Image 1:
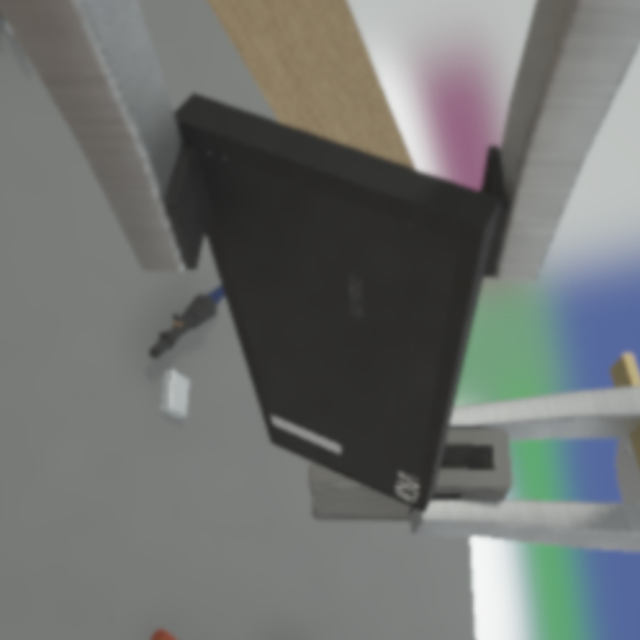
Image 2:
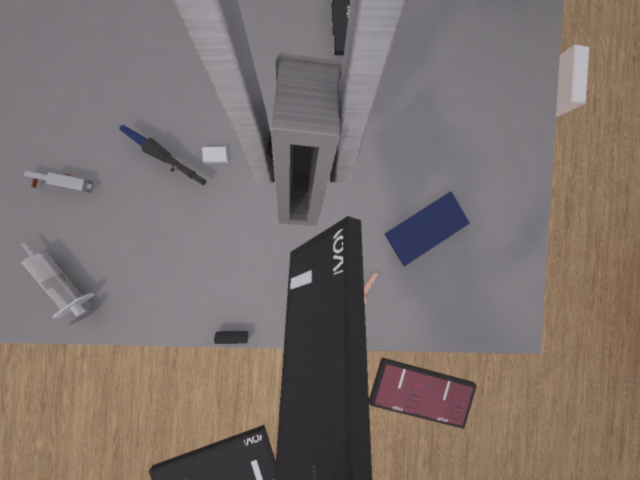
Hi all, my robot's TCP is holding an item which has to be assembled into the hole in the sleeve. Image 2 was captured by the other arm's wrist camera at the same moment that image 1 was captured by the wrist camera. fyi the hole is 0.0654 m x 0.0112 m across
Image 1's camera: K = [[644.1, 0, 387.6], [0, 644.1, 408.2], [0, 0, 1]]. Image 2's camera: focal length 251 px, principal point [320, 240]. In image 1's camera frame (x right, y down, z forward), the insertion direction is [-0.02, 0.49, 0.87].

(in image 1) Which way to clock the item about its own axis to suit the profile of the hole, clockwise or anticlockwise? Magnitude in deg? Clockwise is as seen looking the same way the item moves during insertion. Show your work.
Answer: Across its tip, its midline runs from [276, 434] to [429, 503]
Matched to the hole, that would run from [265, 466] to [436, 470]
So it's rolled about 25° clockwise
So: anticlockwise, 25°
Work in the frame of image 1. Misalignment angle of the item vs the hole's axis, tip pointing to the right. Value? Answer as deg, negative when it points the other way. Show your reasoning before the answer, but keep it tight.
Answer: Tip at [351, 468]
50 mm back along its center line: [346, 399]
If it were straight, that would be at [346, 399]
The difference has a component of 0.0 px to the right
At about 3.4 px/mm, that's 0.0 / 3.4 = 0.0 mm
Its tail end leans asin(0.0 / 50) = 0° that way
So: 0
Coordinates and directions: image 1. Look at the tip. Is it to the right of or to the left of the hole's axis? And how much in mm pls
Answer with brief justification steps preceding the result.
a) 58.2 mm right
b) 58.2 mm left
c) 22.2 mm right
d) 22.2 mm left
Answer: Tip at [351, 468], hole at [410, 455]
Gap along the axis ≈ 15.3 mm
Pushed straight in, it lands at [352, 484]
Its miss has a component of 57.4 px to the left
Scale that way ≈ 2.58 px/mm
Offset = 57.4 / 2.58 = 22.2 mm
So: d
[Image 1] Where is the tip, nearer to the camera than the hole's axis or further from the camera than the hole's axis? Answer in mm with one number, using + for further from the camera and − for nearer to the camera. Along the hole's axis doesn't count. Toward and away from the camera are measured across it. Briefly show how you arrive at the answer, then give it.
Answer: Image 1: tip at [351, 468], hole at [410, 455]
Image 2: tip at [320, 238], hole at [300, 192]
Let g be the gap along the axis, d the offset away from image 1's camera, and s the offset to the right in image 1
s ≈ -22.3 mm
In image 1 it looks -7.4 mm out along the axis: 0.42 g + 0.9 d + 0.09 s = -7.4
In image 2 it looks 25.0 mm out along the axis: 0.85 g - 0.02 d - 0.53 s = 25.0
Solving: g = 15.2 mm, d = -13.1 mm
So: -13.1
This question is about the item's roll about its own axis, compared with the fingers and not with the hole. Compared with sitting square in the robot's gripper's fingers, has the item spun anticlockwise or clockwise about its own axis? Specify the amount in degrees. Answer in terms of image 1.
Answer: clockwise, 25°
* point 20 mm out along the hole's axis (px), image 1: [413, 432]
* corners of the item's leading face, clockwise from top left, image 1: [281, 426], [434, 494], [425, 513], [270, 443]
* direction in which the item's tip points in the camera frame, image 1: [-0.02, 0.49, 0.87]
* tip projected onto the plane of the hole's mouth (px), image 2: [320, 214]
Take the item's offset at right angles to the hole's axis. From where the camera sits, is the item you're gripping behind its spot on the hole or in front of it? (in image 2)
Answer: Behind
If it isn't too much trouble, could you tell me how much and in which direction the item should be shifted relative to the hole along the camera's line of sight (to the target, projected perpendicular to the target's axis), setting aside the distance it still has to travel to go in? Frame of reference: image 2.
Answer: 23.3 mm toward the camera
